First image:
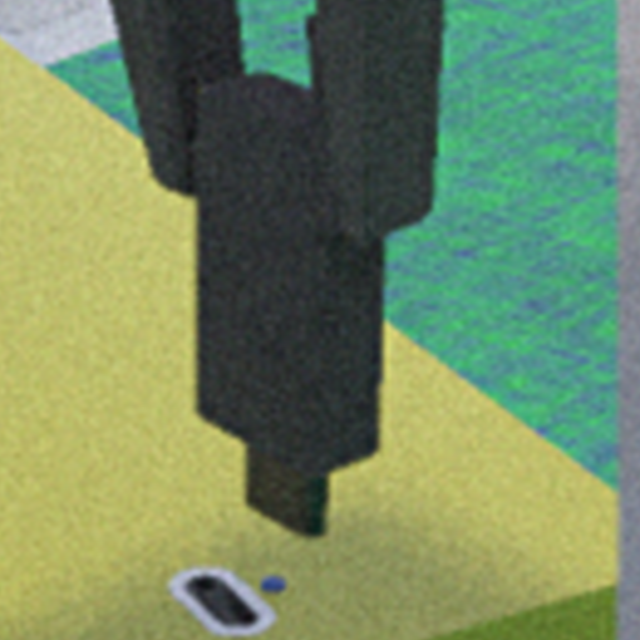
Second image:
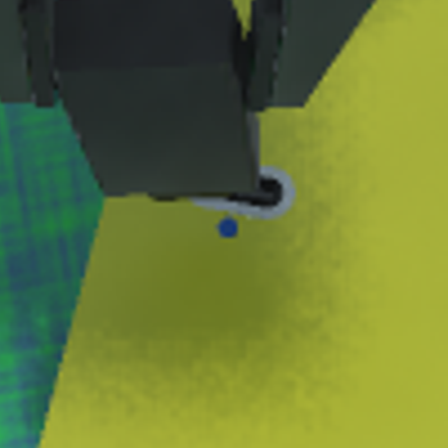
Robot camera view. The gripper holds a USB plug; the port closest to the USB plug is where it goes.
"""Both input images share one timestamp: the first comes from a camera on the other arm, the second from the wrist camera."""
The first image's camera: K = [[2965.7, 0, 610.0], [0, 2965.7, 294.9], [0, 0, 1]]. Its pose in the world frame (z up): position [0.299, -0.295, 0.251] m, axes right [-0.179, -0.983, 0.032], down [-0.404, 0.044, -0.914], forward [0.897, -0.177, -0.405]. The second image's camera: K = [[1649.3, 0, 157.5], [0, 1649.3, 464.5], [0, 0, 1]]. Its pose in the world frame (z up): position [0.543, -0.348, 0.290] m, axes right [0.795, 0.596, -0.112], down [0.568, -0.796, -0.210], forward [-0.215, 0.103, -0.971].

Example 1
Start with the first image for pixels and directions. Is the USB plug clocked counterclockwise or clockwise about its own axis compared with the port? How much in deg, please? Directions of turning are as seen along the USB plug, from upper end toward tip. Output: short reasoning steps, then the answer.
Across its tip, its midline runs from [273, 524] to [298, 514]
Matched to the port, that would run from [271, 522] to [300, 515]
So it's rolled about 13° counterclockwise
Final answer: 13° counterclockwise

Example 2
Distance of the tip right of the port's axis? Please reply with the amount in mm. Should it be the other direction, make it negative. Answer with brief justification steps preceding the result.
Tip at [285, 519], port at [221, 601]
Gap along the axis ≈ 7.7 mm
Pushed straight in, it lands at [287, 607]
Its miss has a component of 65.6 px right
Scale that way ≈ 13.16 px/mm
Offset = 65.6 / 13.16 = 5.0 mm
Final answer: 5.0

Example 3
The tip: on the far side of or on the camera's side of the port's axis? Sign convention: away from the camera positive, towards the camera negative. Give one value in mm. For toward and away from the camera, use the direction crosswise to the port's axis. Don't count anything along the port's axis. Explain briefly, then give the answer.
The first image: tip at [285, 519], port at [221, 601]
The second image: tip at [189, 188], port at [238, 187]
Let g be the gap along the axis, d the offset away from the first image's camera, and s the offset to the right in the first image
s ≈ 5.0 mm
In the first image it looks 6.0 mm out along the axis: 0.87 g + 0.5 d - 0.01 s = 6.0
In the second image it looks 0.7 mm out along the axis: 0.37 g - 0.7 d - 0.61 s = 0.7
Solving: g = 7.7 mm, d = -1.3 mm
Final answer: -1.3

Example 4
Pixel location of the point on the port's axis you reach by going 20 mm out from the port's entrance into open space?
[215, 365]

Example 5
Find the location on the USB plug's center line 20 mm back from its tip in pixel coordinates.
[288, 276]

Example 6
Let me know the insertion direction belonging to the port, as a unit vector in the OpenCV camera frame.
[-0.03, 0.91, 0.41]

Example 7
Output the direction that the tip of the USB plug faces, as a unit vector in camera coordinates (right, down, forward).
[-0.05, 0.91, 0.40]

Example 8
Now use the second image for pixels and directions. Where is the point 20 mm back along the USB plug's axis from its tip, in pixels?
[162, 101]

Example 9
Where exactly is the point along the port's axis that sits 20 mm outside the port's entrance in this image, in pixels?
[223, 101]

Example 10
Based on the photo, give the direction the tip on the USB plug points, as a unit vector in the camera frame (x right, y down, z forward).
[0.13, 0.19, 0.97]

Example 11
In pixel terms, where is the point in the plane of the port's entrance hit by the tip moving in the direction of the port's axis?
[196, 217]
